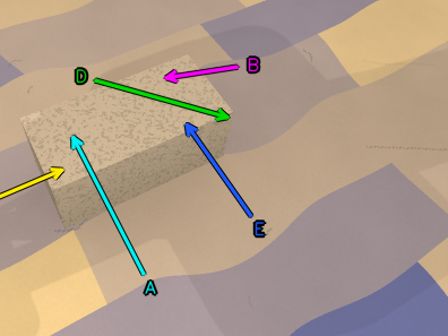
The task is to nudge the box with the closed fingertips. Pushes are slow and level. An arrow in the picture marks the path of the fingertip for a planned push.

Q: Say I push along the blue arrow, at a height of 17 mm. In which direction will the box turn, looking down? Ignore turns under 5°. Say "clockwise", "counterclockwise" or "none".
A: counterclockwise
